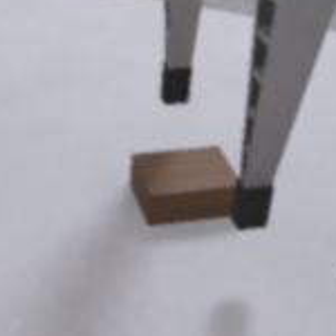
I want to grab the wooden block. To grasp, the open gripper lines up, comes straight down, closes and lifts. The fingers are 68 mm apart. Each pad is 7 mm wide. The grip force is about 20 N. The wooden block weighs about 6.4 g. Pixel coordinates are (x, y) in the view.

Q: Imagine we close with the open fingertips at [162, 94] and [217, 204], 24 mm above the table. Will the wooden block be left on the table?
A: Yes.
